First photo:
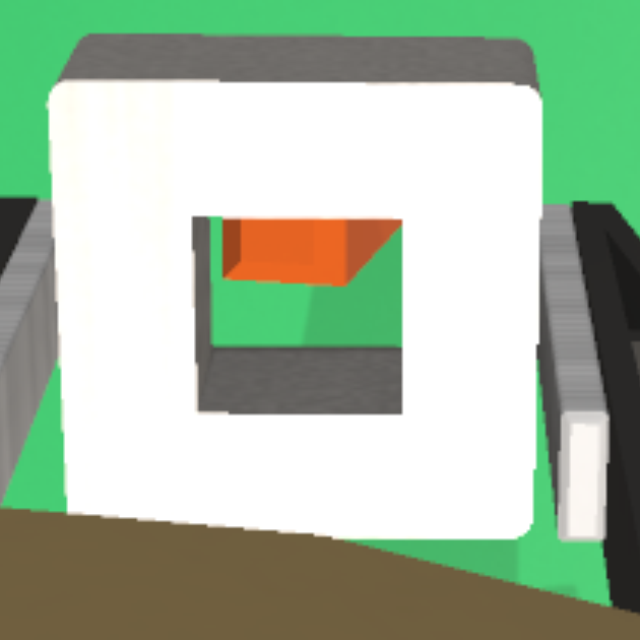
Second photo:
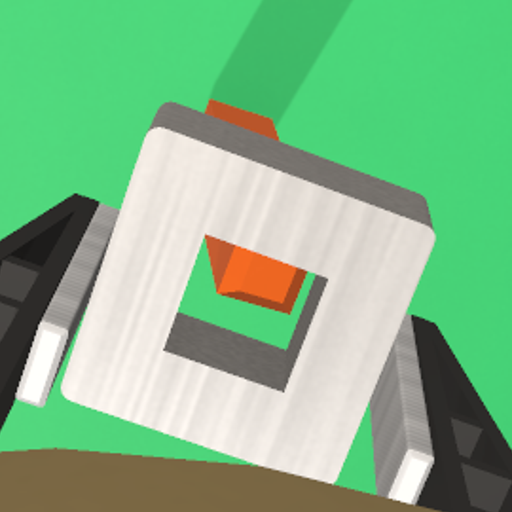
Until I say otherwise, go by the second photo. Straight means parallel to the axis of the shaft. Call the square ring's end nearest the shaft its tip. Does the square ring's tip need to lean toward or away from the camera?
It needs to lean toward the camera.
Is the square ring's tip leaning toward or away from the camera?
It's leaning away from the camera.
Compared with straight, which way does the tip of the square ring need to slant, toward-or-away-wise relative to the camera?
Toward the camera
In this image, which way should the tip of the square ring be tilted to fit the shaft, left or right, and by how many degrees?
Left, 6 degrees
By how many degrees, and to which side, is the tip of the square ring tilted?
6° to the right
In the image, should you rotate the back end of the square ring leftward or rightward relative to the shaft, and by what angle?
Rightward, 6°
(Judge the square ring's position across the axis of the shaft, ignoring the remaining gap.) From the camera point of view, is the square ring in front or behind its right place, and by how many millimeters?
In front, 2.4 mm
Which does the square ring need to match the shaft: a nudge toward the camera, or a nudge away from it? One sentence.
It needs a nudge away from the camera.
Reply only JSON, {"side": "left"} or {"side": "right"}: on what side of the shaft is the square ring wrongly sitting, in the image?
{"side": "left"}
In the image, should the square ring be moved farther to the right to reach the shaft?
Yes
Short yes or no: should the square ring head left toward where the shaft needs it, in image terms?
No
